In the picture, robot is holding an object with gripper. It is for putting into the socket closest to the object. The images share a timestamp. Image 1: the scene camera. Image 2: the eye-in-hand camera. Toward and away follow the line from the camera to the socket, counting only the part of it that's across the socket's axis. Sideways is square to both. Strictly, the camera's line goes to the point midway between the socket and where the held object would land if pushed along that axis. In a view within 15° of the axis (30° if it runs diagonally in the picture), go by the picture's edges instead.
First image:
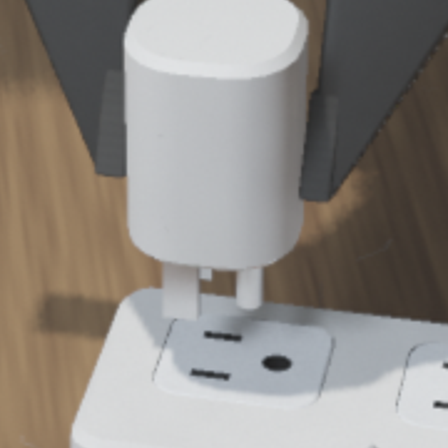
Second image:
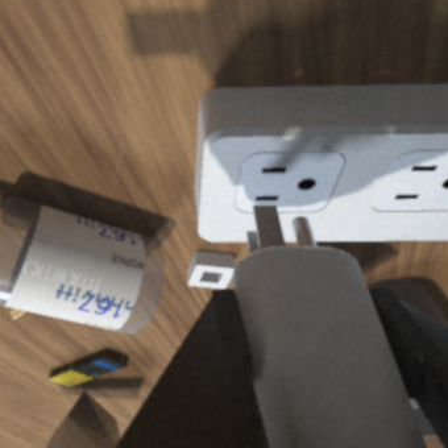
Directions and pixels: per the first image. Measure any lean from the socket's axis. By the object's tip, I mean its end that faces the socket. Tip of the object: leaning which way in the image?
Right

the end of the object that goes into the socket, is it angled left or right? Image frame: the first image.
right

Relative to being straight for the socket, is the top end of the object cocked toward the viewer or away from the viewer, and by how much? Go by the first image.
Toward the viewer, 3°

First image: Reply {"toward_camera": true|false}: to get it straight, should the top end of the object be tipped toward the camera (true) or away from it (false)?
{"toward_camera": false}

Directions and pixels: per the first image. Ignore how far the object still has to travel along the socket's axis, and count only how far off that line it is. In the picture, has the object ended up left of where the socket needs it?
Yes

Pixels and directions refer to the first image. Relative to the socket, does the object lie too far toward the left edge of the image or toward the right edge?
It lies too far toward the left edge.

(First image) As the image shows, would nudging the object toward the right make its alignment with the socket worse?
No
